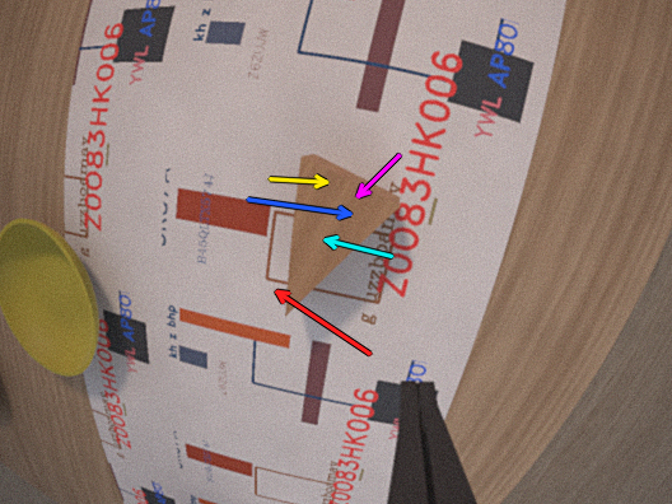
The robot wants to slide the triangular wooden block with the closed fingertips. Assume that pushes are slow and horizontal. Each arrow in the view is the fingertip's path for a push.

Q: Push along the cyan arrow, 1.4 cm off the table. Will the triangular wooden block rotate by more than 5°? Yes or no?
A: Yes
